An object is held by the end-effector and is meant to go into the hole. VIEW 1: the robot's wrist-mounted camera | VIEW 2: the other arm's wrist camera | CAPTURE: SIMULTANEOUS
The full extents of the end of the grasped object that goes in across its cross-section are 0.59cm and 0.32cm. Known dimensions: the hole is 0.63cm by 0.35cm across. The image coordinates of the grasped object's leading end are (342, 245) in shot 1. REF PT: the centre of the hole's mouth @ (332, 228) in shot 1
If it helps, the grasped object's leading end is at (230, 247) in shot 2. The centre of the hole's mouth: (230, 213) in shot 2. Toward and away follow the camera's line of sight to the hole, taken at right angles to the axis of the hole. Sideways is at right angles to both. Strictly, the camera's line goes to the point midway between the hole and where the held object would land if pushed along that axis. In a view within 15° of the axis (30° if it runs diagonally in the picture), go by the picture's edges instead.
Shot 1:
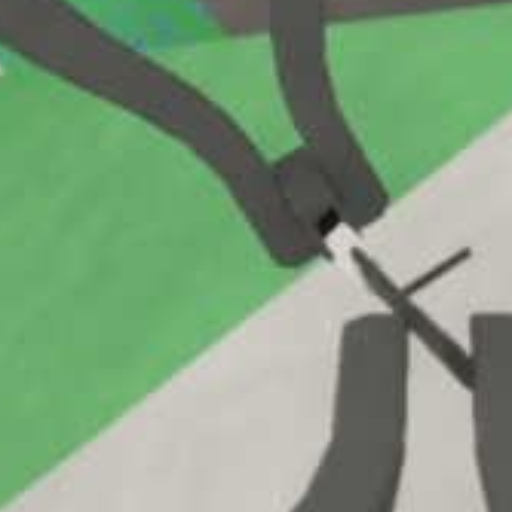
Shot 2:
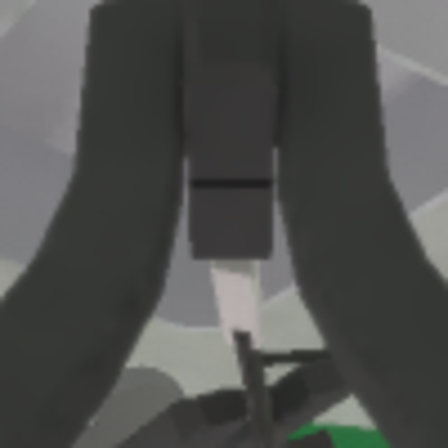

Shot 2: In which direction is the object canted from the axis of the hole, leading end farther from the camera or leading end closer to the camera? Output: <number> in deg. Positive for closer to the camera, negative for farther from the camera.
-1
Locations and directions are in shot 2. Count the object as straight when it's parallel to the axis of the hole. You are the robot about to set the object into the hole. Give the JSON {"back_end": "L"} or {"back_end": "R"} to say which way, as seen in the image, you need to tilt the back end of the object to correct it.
{"back_end": "L"}
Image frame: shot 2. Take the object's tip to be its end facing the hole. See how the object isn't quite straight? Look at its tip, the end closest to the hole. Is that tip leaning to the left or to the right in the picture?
Left
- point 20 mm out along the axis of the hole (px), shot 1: (369, 288)
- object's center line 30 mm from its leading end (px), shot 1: (426, 331)
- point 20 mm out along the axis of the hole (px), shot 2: (230, 328)
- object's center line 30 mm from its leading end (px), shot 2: (258, 404)
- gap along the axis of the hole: 6 mm
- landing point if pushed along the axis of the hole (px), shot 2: (230, 211)
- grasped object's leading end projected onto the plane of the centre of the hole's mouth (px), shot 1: (332, 229)
